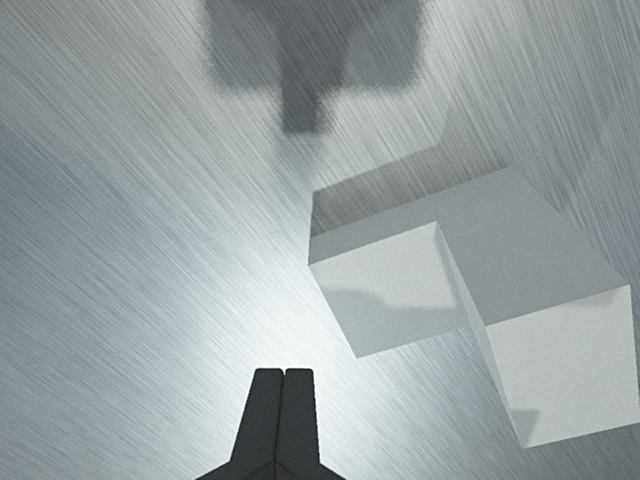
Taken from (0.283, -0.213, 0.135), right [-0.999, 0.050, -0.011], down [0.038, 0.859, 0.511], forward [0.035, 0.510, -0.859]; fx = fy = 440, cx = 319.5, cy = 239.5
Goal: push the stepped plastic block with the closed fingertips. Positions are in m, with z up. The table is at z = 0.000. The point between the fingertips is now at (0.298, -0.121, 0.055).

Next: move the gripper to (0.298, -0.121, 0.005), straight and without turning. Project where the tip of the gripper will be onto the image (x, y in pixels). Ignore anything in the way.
(295, 277)

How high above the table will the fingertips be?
0.005 m

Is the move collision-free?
No.

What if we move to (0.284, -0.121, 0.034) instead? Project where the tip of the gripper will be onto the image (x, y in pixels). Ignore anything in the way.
(335, 331)

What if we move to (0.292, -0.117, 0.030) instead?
(310, 333)

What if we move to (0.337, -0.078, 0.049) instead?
(179, 466)

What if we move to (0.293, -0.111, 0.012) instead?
(311, 309)
